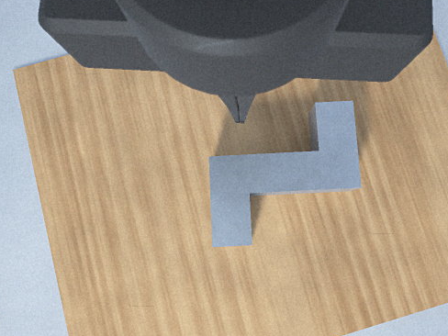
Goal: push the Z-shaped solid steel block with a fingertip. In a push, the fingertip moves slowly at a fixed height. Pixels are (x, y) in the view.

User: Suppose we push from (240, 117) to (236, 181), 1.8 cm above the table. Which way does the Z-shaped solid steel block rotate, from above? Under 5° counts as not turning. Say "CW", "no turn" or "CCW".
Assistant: CCW
